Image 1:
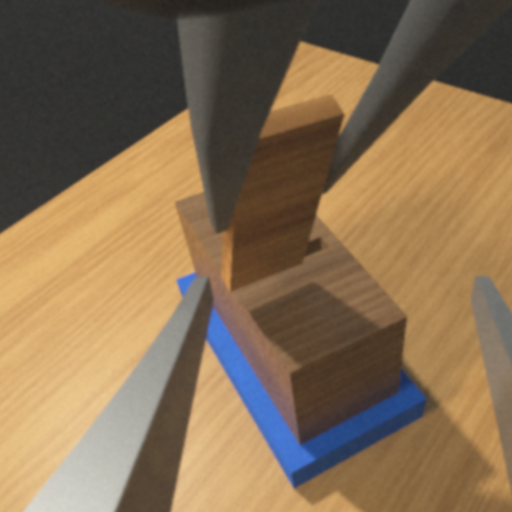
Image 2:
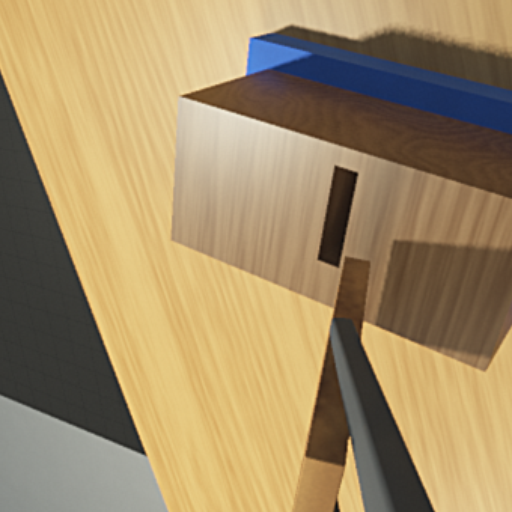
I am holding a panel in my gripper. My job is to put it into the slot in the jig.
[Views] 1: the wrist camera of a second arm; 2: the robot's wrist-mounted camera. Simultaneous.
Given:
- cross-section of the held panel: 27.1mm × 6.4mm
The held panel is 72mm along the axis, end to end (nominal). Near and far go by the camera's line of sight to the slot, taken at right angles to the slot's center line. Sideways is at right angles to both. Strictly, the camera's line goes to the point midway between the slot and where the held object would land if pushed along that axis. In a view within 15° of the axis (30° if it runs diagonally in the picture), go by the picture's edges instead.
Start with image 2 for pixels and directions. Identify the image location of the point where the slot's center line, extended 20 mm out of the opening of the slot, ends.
[299, 245]
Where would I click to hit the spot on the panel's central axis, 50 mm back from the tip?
[325, 433]
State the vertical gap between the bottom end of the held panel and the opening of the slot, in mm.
10.4 mm
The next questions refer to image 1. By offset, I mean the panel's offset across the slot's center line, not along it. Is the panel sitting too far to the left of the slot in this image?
Yes
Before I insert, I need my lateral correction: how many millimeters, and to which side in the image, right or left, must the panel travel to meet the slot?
11.3 mm, right
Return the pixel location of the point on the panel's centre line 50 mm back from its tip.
[277, 179]
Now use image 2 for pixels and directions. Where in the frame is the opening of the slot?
[336, 218]
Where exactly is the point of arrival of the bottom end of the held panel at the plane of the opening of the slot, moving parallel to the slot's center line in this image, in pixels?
[364, 289]
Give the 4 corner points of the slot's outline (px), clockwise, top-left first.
[334, 164], [358, 172], [339, 268], [317, 259]
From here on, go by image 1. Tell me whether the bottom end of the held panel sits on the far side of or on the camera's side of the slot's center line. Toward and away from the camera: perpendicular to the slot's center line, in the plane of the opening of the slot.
Camera's side
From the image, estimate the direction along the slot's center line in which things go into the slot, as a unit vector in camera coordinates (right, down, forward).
[0.00, 0.62, 0.78]
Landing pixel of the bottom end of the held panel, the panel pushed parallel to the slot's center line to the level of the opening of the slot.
[266, 291]
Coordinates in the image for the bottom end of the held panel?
[262, 270]
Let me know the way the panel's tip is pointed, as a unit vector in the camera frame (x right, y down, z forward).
[-0.21, 0.37, 0.91]
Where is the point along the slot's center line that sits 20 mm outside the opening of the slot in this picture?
[288, 212]
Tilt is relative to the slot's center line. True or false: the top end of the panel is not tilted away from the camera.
True
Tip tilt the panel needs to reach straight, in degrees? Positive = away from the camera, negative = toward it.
-18°
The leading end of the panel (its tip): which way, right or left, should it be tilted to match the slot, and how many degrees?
Right, 9°
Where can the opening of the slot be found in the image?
[293, 254]
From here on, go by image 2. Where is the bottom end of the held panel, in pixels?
[347, 305]
